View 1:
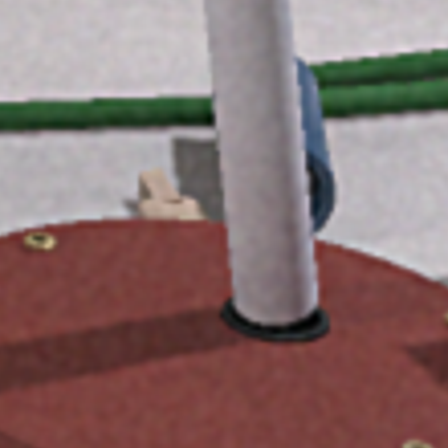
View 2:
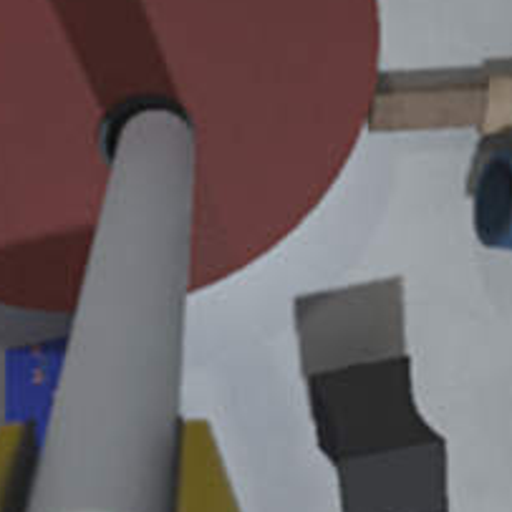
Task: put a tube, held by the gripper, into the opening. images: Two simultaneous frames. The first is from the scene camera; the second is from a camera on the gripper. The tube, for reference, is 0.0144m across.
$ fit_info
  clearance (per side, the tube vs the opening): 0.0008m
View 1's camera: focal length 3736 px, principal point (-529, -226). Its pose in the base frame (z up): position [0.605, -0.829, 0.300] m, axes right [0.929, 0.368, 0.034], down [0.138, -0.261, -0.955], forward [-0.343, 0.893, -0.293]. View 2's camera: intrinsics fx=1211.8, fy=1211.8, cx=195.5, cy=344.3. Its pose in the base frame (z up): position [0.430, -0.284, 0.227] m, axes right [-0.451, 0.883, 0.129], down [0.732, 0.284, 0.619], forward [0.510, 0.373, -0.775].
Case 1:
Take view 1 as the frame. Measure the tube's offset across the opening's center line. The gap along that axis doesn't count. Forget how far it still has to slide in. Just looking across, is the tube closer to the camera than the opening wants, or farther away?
farther away
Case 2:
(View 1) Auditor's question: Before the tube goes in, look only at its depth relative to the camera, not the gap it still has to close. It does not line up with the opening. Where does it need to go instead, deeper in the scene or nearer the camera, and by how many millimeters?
Nearer the camera, 2 mm
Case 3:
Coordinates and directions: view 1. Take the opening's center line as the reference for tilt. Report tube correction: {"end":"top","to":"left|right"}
{"end":"top","to":"right"}
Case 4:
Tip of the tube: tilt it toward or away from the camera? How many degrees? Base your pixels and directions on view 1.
Toward, 12.0°
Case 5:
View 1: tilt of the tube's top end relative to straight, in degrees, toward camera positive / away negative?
+12.0°
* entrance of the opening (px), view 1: (275, 314)
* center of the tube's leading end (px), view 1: (276, 299)
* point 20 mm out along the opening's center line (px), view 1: (287, 209)
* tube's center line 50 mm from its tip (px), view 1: (252, 58)
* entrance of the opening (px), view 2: (146, 140)
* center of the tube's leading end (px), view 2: (156, 147)
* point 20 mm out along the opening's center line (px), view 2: (157, 195)
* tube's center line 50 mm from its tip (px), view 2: (142, 241)
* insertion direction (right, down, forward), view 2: [-0.13, -0.62, 0.77]
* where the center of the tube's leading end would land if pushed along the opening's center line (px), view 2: (155, 142)
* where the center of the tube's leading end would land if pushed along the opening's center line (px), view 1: (275, 310)
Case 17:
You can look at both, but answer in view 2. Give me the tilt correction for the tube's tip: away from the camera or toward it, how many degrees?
Toward the camera, 14.0°
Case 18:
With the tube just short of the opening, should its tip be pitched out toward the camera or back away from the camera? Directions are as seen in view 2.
Out toward the camera
